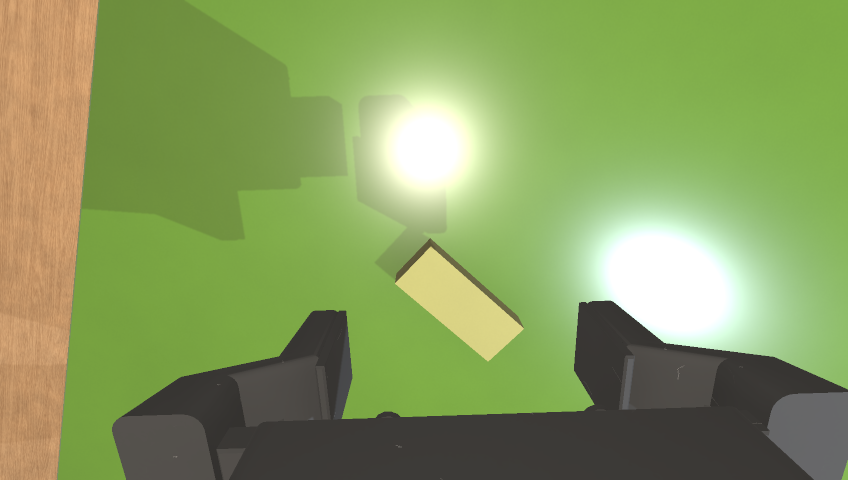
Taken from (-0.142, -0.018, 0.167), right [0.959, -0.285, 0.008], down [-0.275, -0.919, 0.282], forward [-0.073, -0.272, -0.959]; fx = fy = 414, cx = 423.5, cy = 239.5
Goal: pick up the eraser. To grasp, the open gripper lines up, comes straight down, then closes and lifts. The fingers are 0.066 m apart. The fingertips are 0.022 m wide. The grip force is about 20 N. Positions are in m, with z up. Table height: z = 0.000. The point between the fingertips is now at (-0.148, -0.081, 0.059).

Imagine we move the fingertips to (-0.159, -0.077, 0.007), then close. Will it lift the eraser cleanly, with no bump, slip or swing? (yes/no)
yes
